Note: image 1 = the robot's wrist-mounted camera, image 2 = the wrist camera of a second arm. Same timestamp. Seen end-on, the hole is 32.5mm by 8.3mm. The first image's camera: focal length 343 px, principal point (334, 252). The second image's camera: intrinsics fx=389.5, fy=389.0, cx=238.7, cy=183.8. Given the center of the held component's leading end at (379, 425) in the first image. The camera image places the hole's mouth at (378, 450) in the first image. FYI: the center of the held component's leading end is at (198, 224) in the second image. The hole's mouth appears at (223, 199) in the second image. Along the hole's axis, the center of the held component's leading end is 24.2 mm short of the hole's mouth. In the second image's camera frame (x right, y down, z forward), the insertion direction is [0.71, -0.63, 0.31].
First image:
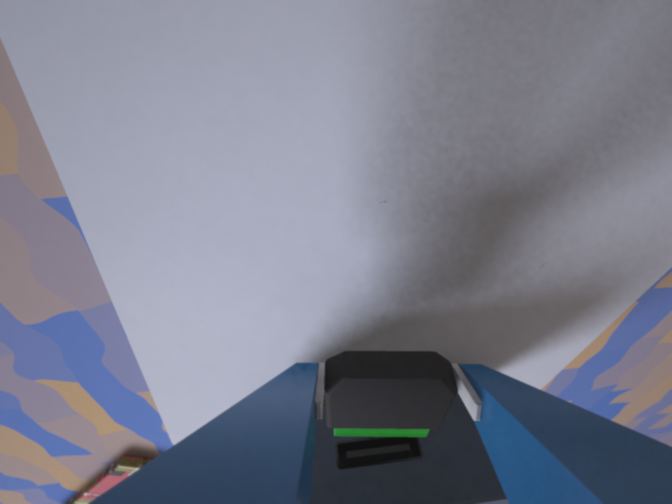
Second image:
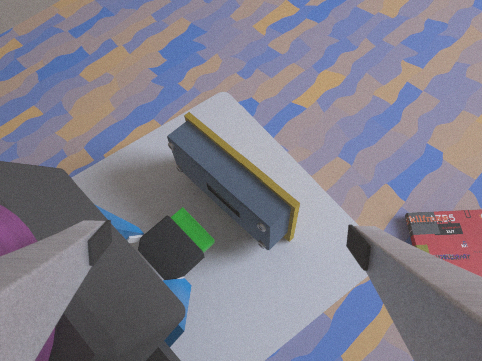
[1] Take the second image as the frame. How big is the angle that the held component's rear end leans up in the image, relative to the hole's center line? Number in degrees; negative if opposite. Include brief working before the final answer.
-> Leading end at (198, 224)
30 mm back along its center line: (164, 255)
If it were straight, that would be at (164, 255)
The difference has a component of 0.0 px down in the image
At about 1.54 px/mm, that's 0.0 / 1.54 = 0.0 mm
Its rear end leans asin(0.0 / 30) = 0° that way
Answer: 0

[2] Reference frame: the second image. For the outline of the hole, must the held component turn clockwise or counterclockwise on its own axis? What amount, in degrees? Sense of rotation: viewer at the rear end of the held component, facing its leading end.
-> Counterclockwise, 7°

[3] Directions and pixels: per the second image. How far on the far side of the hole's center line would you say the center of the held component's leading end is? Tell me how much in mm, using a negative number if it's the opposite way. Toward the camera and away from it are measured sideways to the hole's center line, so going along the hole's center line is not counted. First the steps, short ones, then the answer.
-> The second image: leading end at (198, 224), hole at (223, 199)
The first image: leading end at (379, 425), hole at (378, 450)
Let g be the gap along the axis, d the offset away from the second image's camera, and s the offset downward in the second image
s ≈ 1.7 mm
In the second image it looks 23.2 mm out along the axis: 0.97 g + 0.26 d = 23.2
In the first image it looks 7.4 mm out along the axis: 0.33 g + 0.94 d - 0.04 s = 7.4
Solving: g = 24.1 mm, d = -0.5 mm
Answer: -0.5

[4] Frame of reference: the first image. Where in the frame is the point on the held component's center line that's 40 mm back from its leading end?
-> (391, 364)

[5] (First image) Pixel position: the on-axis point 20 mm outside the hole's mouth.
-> (383, 429)

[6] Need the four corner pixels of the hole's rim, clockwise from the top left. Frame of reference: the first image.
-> (336, 443), (415, 434), (421, 456), (339, 467)

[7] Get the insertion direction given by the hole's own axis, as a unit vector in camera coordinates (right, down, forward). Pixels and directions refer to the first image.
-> [0.00, 0.75, 0.66]

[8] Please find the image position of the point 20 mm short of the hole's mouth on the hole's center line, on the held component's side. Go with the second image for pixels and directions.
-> (201, 218)

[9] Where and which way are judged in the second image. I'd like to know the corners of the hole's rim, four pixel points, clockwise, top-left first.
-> (206, 182), (239, 212), (239, 217), (208, 188)

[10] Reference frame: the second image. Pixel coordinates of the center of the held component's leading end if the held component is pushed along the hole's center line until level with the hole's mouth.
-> (224, 201)

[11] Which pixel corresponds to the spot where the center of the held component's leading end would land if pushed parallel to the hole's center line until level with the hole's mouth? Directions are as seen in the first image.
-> (374, 450)
